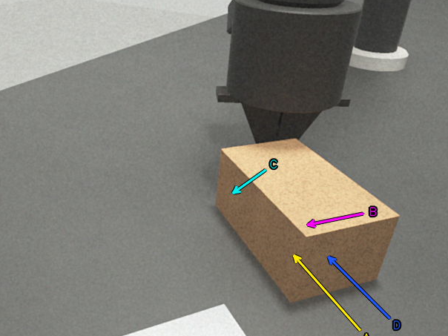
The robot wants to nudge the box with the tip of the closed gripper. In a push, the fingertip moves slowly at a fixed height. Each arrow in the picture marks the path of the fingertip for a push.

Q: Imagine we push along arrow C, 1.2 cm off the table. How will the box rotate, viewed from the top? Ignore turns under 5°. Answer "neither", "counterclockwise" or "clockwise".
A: counterclockwise
